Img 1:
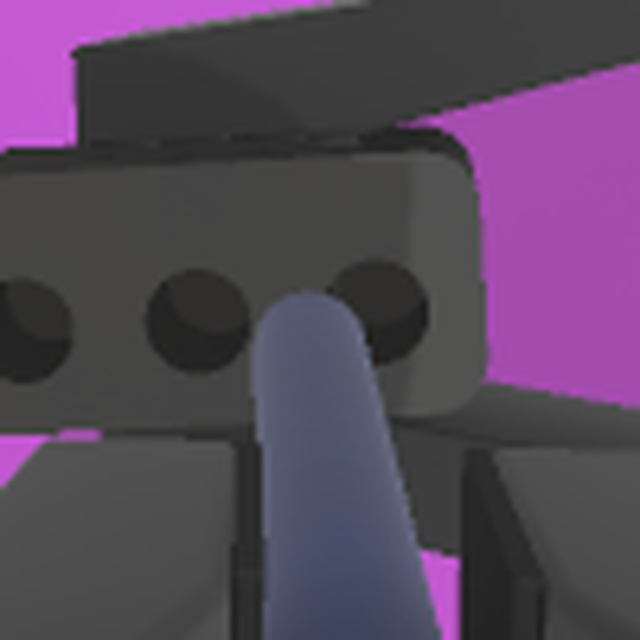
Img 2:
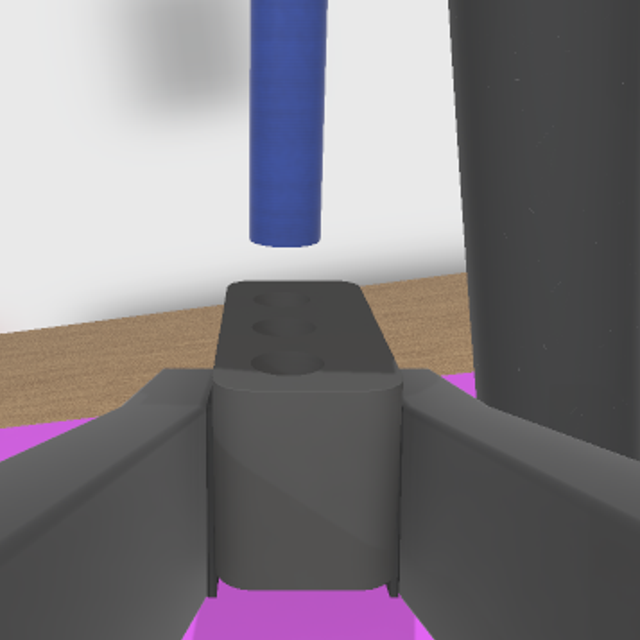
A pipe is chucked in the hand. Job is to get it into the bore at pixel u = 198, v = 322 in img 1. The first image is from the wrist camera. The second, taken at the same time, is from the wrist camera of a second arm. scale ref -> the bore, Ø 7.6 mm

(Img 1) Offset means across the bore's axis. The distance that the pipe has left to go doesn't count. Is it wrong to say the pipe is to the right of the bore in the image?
No
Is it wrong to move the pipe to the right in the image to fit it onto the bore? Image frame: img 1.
Yes
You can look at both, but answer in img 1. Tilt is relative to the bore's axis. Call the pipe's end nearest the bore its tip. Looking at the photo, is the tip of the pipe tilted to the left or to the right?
To the left.
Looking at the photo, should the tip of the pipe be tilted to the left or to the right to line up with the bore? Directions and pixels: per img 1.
To the right.
